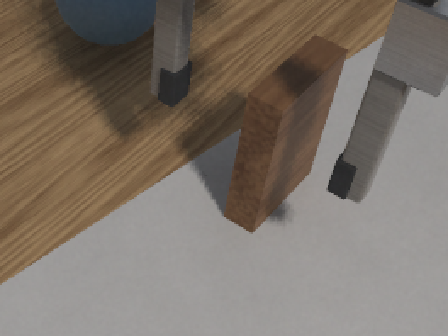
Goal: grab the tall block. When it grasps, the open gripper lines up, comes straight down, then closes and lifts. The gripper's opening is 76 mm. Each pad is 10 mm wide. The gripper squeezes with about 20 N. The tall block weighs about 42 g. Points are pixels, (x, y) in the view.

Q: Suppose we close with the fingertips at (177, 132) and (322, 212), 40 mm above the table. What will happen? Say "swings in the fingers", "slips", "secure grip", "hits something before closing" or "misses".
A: secure grip
